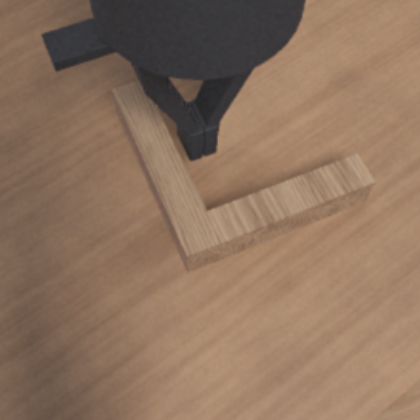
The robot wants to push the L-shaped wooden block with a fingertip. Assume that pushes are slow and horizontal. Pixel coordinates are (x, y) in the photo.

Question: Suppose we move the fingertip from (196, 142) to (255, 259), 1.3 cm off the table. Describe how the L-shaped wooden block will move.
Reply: It slides along with almost no turn.

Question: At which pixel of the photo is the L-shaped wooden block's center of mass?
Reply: (218, 187)

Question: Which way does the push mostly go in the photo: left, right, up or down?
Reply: down
